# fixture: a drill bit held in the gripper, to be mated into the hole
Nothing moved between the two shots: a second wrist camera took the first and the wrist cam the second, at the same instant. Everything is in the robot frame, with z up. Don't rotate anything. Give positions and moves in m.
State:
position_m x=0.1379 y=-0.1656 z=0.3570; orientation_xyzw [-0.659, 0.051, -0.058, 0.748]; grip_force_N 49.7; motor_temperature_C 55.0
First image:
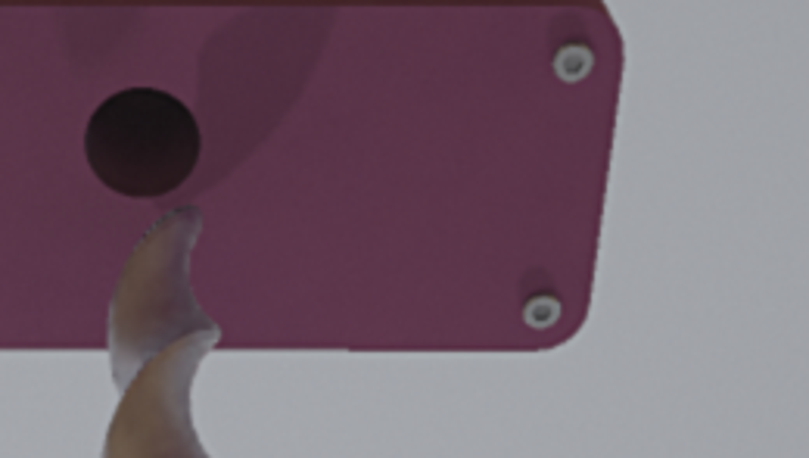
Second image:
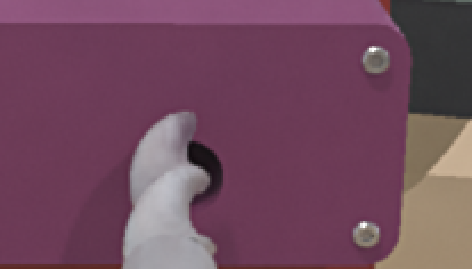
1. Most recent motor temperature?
55.0 C
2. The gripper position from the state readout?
x=0.1379 y=-0.1656 z=0.3570
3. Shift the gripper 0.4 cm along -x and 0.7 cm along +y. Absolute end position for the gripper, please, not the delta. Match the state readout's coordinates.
x=0.1339 y=-0.1586 z=0.3570
